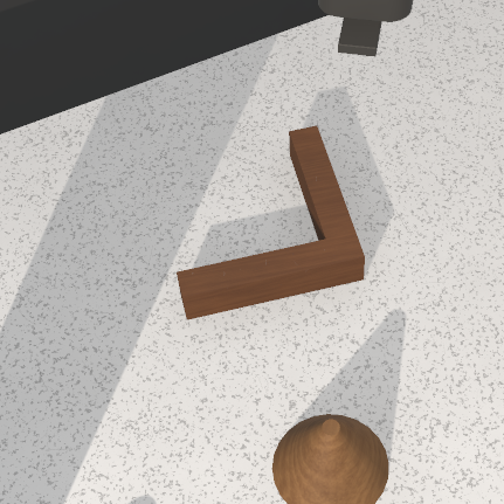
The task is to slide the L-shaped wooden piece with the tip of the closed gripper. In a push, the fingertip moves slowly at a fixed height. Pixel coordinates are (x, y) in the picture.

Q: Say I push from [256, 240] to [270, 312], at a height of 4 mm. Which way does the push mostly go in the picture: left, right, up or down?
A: down

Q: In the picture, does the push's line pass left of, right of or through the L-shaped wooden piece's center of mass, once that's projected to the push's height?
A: Left of it

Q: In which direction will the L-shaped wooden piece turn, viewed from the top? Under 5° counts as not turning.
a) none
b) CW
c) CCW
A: c
